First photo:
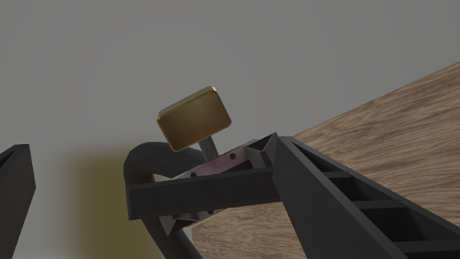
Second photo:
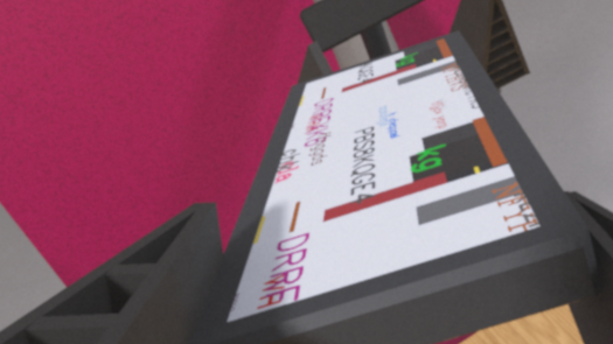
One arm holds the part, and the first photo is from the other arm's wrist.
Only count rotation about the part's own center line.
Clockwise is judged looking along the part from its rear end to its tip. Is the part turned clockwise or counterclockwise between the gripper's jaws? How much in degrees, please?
Counterclockwise, 18 degrees
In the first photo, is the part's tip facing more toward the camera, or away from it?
Toward
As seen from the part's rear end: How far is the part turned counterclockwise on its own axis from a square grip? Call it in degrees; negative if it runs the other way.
18
